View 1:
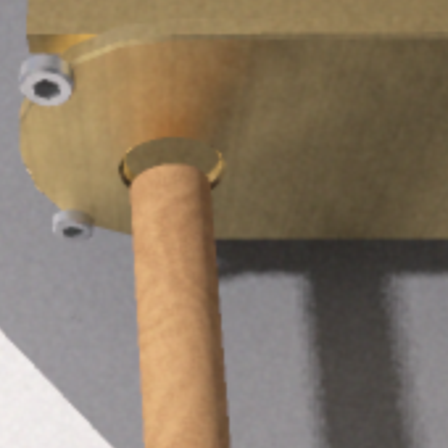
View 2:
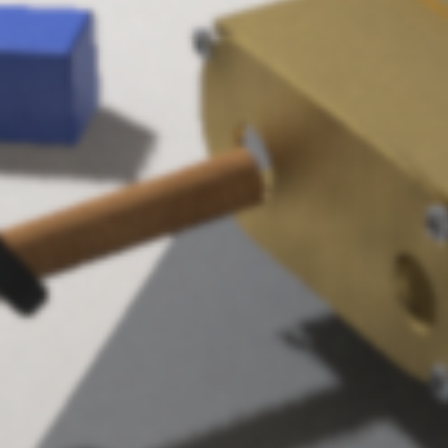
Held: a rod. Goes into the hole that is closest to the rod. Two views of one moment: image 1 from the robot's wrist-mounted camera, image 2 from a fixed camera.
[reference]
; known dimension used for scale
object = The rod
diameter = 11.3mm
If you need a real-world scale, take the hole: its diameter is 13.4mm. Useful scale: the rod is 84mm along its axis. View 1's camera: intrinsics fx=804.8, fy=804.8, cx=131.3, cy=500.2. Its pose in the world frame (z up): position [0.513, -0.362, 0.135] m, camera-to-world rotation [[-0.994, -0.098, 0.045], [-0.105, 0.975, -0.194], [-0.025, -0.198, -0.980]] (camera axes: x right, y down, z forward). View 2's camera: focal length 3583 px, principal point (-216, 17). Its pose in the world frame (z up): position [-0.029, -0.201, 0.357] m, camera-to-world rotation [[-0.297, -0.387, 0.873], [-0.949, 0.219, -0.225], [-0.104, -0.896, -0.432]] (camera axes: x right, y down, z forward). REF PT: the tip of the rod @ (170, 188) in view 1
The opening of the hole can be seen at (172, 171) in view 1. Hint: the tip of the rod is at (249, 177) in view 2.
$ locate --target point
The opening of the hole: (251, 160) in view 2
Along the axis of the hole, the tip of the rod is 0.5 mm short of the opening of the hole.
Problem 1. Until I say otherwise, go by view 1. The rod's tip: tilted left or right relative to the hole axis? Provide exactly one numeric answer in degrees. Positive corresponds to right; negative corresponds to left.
-4
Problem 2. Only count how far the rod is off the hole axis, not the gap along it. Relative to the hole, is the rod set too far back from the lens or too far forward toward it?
Too far back from the lens, 3 mm.
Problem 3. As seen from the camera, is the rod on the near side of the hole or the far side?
far
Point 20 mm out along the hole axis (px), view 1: (171, 307)
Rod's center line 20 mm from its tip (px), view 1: (179, 321)
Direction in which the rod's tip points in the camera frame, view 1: [-0.05, -0.98, 0.20]
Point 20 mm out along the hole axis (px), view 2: (155, 189)
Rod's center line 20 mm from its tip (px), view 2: (157, 208)
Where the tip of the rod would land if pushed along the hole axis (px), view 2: (251, 176)
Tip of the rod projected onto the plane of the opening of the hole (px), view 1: (170, 185)
